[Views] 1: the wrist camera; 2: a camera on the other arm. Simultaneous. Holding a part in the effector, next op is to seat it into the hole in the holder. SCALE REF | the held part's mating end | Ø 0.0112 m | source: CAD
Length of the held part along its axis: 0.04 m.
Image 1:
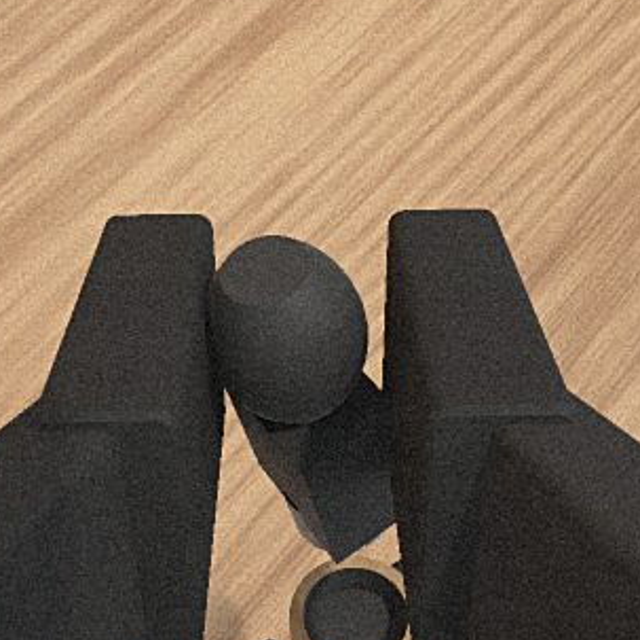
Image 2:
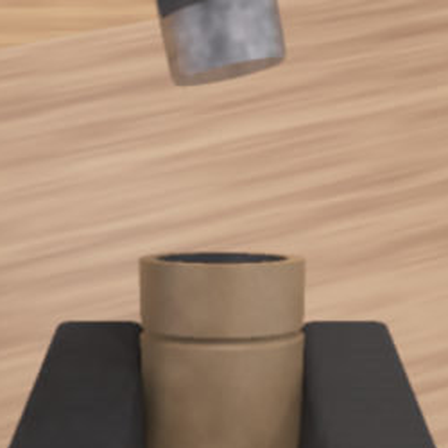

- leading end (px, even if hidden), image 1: (343, 508)
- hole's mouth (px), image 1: (355, 614)
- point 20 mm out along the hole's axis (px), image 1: (361, 523)
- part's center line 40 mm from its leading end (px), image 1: (265, 271)
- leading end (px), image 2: (229, 72)
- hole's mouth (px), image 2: (222, 257)
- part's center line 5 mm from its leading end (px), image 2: (219, 15)
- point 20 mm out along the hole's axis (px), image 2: (222, 29)
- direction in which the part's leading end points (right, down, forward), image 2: [0.20, 0.94, 0.27]
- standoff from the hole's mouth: 17.0 mm
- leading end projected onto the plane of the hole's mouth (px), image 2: (229, 254)
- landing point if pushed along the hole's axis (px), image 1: (341, 585)
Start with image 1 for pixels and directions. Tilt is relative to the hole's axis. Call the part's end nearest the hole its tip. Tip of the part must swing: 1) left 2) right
1
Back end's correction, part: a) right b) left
a
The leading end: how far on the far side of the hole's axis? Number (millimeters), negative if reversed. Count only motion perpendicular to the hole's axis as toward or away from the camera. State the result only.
3.7
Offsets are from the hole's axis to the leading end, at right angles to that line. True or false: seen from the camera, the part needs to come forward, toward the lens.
True
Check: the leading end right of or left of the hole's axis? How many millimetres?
left, 2.0 mm
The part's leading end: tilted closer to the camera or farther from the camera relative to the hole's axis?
farther
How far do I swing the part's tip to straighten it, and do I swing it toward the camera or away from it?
7°, toward the camera
